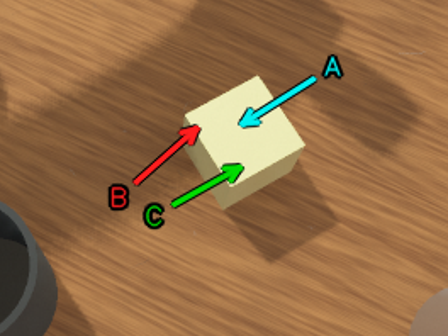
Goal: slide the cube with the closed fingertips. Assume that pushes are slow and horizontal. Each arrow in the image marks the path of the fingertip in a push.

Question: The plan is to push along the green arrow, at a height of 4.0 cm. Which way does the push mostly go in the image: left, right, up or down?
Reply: right

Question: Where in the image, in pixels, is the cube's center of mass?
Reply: (239, 144)

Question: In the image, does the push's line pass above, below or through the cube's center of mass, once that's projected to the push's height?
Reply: Below it

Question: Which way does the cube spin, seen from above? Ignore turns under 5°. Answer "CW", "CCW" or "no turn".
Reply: CCW
